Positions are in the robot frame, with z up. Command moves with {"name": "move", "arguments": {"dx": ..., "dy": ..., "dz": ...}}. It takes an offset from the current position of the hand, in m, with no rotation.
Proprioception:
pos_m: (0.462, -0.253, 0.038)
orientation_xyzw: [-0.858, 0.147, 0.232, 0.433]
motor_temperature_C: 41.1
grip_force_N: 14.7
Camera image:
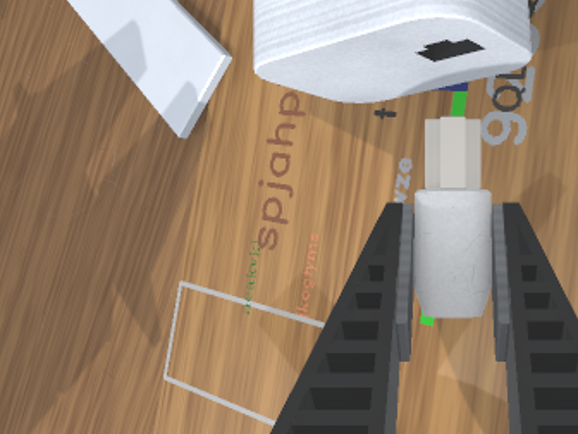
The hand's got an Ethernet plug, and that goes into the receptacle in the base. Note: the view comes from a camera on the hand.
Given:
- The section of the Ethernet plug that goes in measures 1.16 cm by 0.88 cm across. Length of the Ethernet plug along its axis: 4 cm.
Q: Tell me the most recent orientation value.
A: [-0.858, 0.147, 0.232, 0.433]
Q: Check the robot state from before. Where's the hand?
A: (0.462, -0.253, 0.038)
